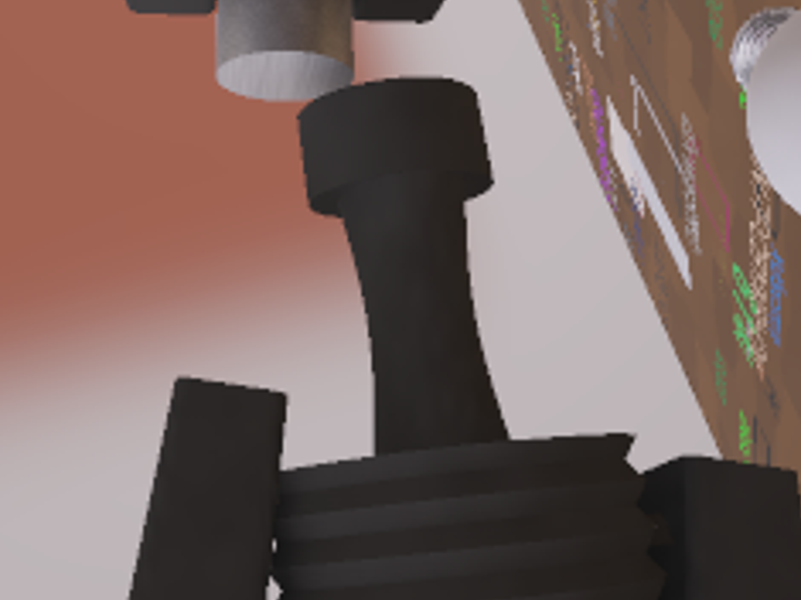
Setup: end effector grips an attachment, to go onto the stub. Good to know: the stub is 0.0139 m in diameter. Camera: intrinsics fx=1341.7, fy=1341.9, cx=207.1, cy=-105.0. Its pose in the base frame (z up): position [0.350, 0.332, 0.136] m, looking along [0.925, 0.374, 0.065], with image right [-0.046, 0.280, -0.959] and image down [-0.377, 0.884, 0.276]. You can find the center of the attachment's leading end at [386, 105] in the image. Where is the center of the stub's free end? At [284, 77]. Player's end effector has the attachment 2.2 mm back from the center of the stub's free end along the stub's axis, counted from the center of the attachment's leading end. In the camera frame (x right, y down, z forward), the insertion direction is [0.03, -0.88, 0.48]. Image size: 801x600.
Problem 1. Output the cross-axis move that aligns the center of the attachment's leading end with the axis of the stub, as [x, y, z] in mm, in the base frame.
[-0.2, -4.1, 9.5]
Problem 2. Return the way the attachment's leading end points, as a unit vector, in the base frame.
[0.75, -0.65, -0.13]
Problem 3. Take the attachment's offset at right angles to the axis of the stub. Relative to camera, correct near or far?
Near
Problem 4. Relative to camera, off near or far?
Far
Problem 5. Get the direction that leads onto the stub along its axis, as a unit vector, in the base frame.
[0.77, -0.59, -0.24]
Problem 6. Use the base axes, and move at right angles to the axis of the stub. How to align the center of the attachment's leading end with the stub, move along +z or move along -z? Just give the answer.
+z
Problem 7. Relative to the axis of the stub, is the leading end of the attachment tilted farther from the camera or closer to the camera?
Closer
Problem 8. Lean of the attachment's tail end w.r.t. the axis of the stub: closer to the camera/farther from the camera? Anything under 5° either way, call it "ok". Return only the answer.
ok
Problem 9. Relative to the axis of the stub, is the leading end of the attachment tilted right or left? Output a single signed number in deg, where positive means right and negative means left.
-7
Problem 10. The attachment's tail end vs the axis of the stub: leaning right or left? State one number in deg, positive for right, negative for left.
7
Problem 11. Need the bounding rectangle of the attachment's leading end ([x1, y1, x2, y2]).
[297, 75, 476, 132]
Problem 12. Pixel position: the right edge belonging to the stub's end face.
[354, 76]
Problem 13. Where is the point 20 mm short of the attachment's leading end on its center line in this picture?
[419, 310]
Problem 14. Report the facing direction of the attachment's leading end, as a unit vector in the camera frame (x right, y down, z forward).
[-0.09, -0.89, 0.44]
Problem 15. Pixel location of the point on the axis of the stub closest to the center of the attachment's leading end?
[284, 97]
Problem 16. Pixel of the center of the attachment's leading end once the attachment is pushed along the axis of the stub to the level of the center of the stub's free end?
[385, 84]
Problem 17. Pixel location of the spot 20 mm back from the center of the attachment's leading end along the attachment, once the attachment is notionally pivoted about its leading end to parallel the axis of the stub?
[394, 309]
